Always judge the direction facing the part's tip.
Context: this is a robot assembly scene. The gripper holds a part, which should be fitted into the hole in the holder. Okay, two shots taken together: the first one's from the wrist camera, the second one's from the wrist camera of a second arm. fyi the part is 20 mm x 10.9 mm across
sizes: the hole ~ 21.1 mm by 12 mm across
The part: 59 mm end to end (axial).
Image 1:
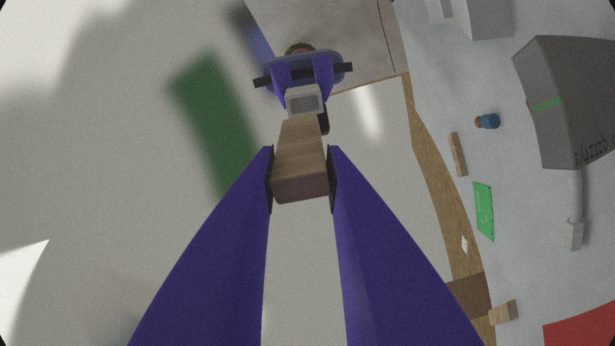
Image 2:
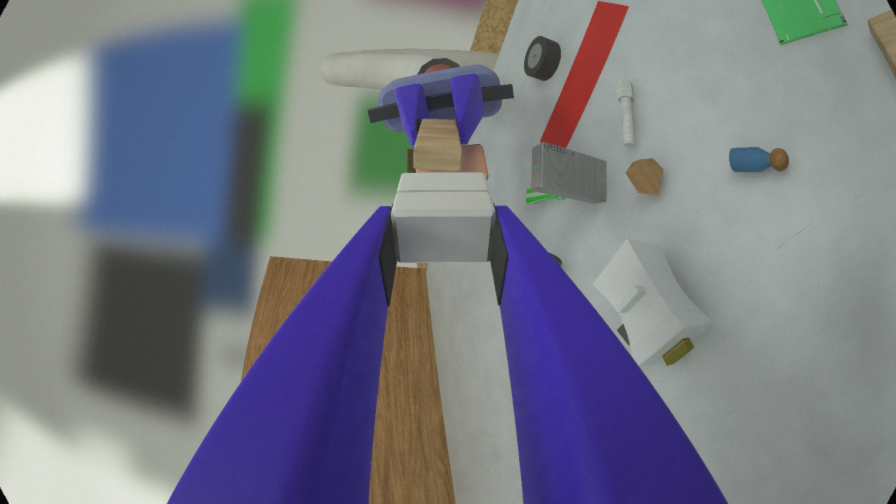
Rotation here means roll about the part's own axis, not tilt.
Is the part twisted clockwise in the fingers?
yes
